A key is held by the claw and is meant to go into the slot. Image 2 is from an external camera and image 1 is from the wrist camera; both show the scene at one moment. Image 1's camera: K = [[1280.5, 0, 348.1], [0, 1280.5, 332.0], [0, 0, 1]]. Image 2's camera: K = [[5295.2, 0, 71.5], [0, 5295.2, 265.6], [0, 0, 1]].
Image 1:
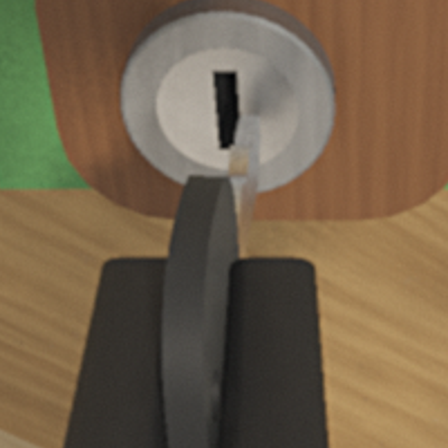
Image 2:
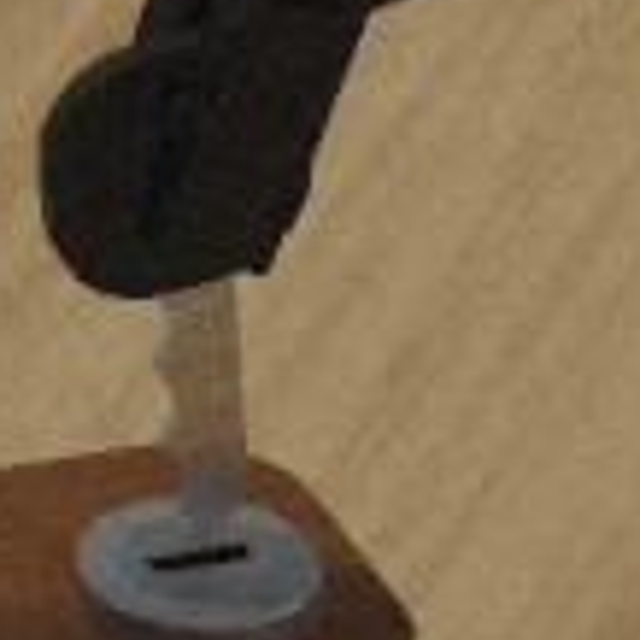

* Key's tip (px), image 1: (251, 127)
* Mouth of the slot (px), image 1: (227, 110)
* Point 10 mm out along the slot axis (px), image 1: (220, 165)
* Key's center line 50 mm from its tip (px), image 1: (190, 422)
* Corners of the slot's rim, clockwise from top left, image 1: (212, 70), (237, 70), (242, 149), (218, 149)
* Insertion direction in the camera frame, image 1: [0.00, -0.67, 0.74]
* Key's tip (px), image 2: (201, 529)
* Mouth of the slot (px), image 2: (199, 559)
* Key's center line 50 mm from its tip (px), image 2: (168, 59)
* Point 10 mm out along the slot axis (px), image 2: (206, 464)
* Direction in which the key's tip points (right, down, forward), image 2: [0.07, 0.84, 0.55]
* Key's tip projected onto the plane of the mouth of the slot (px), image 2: (200, 543)
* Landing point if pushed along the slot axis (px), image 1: (252, 120)
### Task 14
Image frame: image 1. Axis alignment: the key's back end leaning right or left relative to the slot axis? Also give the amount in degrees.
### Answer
Left, 3°
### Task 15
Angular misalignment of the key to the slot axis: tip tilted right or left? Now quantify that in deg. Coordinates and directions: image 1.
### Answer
Right, 3°
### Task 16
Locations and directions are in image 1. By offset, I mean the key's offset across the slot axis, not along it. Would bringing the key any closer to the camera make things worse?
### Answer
No
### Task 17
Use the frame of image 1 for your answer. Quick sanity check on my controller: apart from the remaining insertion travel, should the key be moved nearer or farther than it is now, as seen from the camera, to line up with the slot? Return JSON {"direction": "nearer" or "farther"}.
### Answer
{"direction": "nearer"}
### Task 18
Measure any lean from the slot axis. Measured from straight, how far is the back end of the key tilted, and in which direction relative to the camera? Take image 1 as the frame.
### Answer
8°, toward the camera
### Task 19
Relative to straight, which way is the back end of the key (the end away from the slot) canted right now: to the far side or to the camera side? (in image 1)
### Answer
Camera side
